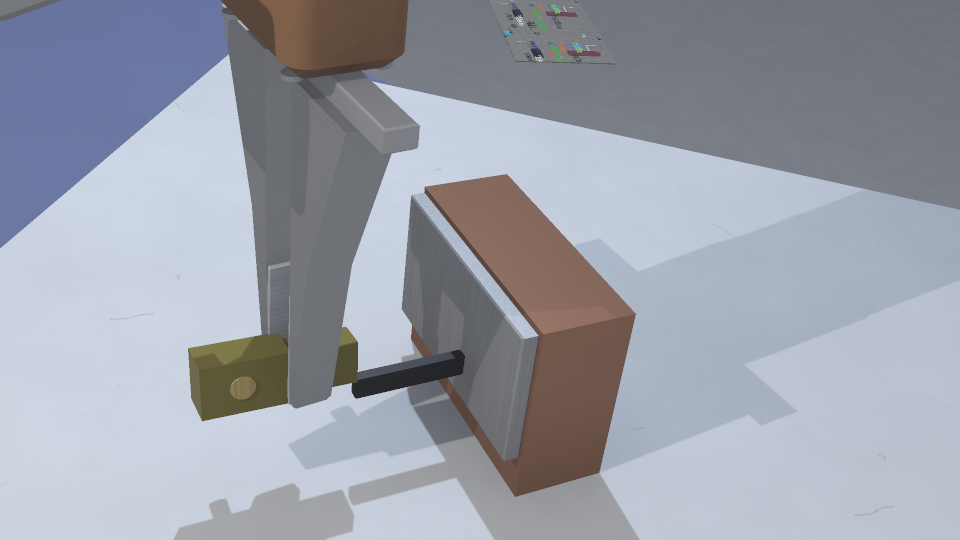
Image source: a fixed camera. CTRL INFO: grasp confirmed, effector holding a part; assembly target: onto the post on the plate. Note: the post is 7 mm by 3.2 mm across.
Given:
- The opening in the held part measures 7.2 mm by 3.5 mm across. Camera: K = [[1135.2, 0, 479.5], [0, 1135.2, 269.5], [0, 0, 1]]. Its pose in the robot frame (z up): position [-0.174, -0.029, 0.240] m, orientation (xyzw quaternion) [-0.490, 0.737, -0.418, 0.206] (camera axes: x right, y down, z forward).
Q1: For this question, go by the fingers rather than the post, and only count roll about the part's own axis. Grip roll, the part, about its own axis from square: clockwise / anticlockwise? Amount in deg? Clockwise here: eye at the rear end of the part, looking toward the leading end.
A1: Anticlockwise, 8 deg
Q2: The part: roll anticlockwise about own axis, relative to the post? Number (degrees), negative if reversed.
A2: +8
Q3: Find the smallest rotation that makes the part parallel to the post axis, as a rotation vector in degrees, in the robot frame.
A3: [-1, 0, 0]
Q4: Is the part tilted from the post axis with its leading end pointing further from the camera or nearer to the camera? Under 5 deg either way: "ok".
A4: ok
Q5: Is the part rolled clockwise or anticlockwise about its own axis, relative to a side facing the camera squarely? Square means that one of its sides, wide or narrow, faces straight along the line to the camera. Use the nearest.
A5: Clockwise
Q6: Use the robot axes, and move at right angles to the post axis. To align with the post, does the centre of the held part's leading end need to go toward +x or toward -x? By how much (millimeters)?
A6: -x, 1 mm
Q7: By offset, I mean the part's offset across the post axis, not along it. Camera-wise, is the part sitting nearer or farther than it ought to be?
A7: nearer
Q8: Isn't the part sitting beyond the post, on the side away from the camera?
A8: No
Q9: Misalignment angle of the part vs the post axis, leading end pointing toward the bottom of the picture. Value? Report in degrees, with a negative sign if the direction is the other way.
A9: +1
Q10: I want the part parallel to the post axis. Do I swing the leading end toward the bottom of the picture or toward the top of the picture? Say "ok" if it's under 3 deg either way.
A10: ok
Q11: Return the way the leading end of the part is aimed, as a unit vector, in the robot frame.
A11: [0.00, -1.00, -0.02]
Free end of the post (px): (353, 386)
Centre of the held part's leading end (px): (352, 354)
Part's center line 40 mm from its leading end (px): (209, 381)
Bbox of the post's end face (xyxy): [351, 375, 355, 397]
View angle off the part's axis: 72 deg
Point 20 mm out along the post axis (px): (285, 401)
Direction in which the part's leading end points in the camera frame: [0.89, -0.15, 0.42]
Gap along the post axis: 0 mm
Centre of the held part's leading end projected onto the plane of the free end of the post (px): (353, 354)
